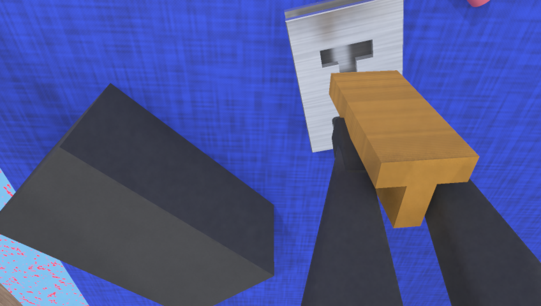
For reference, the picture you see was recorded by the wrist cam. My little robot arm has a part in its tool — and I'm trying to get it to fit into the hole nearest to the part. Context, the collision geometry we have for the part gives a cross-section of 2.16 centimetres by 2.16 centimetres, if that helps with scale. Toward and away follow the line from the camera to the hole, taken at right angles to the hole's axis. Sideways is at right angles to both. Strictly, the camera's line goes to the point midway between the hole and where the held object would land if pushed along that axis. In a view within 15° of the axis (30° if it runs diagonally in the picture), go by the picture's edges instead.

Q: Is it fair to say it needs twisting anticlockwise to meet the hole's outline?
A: Yes
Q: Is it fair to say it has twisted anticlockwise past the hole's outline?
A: No
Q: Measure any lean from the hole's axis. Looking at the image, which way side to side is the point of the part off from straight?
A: Left
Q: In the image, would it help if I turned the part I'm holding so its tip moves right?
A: Yes
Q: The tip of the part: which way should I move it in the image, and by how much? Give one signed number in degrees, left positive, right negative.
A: -6°
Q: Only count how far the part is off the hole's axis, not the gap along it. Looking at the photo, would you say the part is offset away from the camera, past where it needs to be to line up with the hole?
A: No
